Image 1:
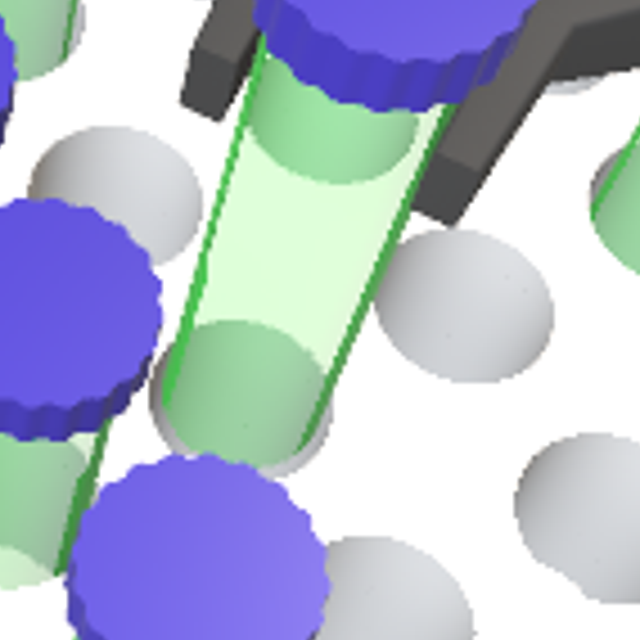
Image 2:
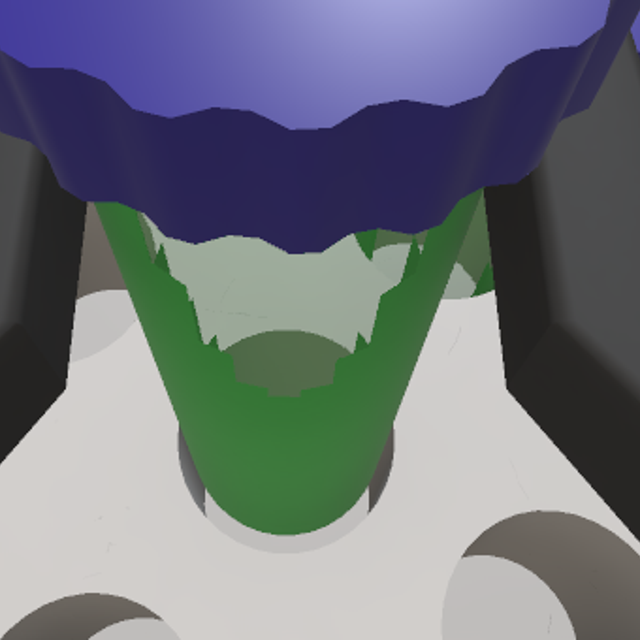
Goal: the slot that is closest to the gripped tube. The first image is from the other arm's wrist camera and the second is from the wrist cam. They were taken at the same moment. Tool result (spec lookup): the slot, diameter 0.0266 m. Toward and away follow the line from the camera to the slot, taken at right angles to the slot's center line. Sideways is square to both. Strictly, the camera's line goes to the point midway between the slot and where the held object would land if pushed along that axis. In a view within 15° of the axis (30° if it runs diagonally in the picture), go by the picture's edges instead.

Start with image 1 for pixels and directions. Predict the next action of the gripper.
It's lined up and straight, so slide it straight in.
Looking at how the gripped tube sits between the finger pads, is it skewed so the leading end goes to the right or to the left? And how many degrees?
0°
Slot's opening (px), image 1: [240, 400]
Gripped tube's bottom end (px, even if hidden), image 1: [241, 399]
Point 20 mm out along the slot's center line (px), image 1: [265, 333]
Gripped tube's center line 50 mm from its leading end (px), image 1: [307, 216]
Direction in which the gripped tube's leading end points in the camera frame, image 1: [0.00, 0.45, 0.89]
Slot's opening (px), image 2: [286, 435]
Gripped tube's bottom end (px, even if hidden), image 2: [286, 435]
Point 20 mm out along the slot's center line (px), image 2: [285, 394]
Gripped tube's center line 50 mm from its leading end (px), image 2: [286, 292]
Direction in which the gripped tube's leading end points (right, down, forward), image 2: [0.00, 0.52, 0.86]
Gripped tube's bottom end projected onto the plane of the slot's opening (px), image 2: [286, 436]
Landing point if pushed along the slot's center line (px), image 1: [240, 400]
